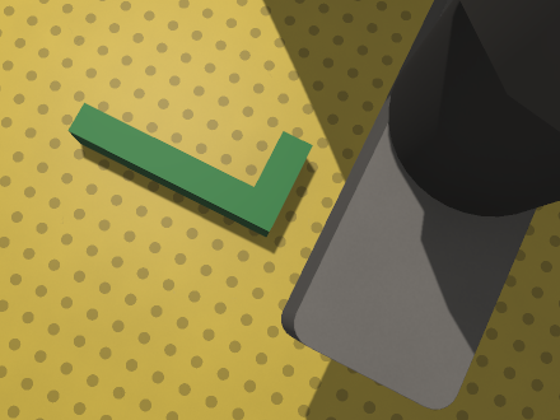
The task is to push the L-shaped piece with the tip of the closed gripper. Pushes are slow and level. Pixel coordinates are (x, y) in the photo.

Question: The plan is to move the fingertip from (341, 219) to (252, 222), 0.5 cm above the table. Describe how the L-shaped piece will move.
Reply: It slides, and turns clockwise by about 5° (seen from above).
